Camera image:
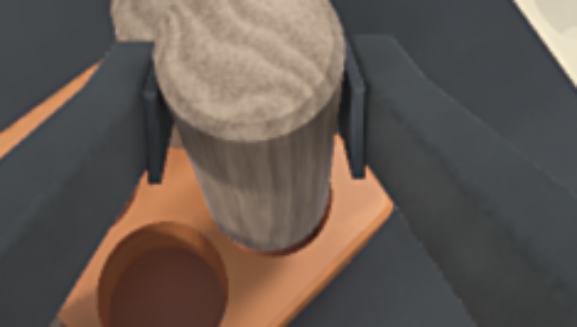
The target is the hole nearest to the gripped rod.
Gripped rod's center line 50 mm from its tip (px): (257, 115)
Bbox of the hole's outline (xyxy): [210, 131, 331, 257]
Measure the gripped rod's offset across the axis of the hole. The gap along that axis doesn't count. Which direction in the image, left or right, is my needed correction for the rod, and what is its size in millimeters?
Right, 1.8 mm
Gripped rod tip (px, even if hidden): (267, 186)
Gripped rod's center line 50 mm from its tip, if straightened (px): (284, 115)
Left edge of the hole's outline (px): (210, 191)
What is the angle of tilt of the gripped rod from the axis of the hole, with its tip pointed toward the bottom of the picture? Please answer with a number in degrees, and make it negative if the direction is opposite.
0
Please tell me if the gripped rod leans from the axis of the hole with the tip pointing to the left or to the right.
Right
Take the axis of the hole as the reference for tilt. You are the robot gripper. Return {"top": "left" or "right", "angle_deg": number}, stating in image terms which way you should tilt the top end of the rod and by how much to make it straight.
{"top": "right", "angle_deg": 6}
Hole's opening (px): (271, 191)
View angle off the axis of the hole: 15°
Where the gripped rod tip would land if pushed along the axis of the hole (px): (264, 196)
